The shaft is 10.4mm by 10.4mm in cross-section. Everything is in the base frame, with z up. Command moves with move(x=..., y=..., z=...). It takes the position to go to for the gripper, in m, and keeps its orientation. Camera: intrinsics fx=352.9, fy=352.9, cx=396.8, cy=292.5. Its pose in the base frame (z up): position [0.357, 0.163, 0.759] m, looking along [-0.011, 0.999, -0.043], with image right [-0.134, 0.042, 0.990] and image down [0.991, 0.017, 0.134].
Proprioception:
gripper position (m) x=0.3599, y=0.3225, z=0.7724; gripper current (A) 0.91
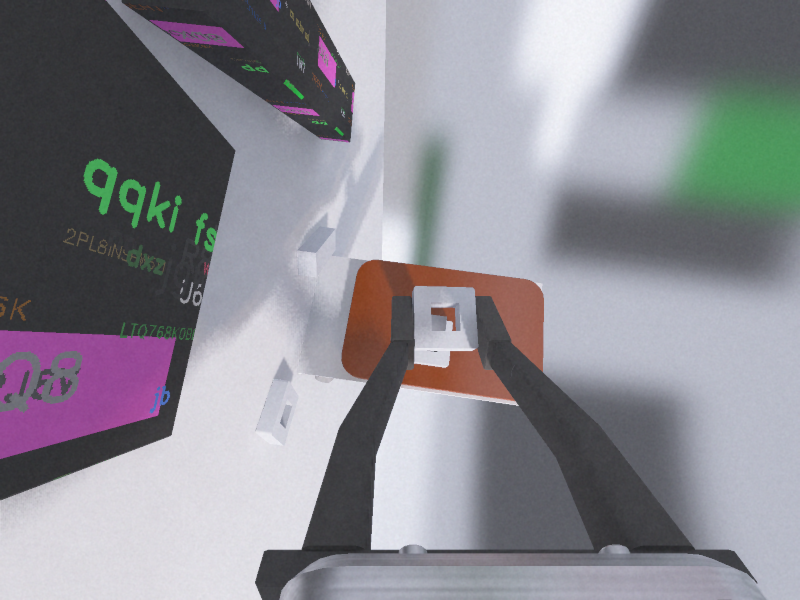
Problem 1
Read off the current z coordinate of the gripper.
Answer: 0.7724 m
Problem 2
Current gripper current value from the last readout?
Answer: 0.91 A
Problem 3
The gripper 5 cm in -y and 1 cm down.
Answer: move(x=0.3599, y=0.2725, z=0.7624)
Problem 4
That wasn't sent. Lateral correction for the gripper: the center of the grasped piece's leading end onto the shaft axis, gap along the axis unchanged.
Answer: move(x=0.3593, y=0.3227, z=0.7707)
